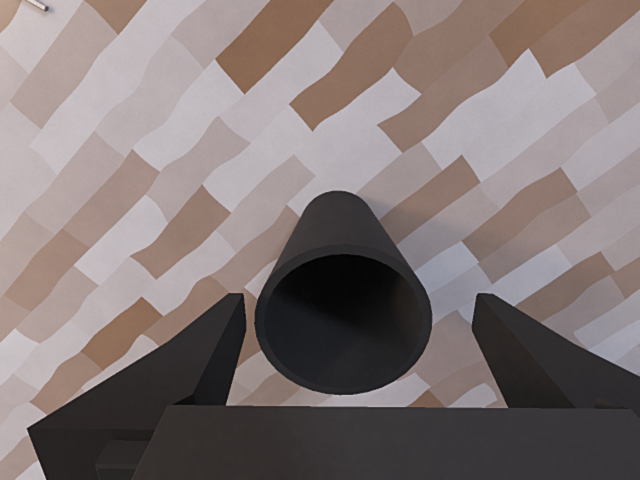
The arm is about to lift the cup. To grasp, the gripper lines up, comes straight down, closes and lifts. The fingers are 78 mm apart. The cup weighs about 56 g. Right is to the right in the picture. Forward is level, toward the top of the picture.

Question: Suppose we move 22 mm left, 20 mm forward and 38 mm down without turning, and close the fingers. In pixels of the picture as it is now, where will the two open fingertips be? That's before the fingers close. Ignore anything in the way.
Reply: (207, 219) and (396, 219)

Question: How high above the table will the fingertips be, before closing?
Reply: 66 mm

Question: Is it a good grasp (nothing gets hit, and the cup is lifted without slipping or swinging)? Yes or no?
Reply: No

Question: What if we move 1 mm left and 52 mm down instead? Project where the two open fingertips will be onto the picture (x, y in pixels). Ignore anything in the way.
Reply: (265, 250) and (434, 250)

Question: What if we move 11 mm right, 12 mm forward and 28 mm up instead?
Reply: (260, 329) and (557, 331)
